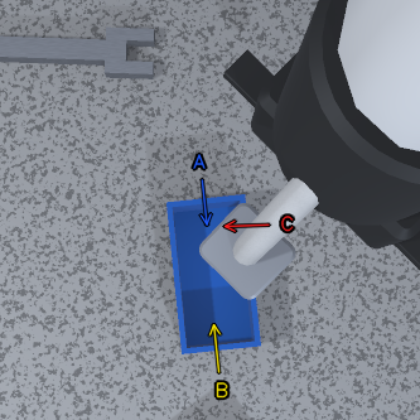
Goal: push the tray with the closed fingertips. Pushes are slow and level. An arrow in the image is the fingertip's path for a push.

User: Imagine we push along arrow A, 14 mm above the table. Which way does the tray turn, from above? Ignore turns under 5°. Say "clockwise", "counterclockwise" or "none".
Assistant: none
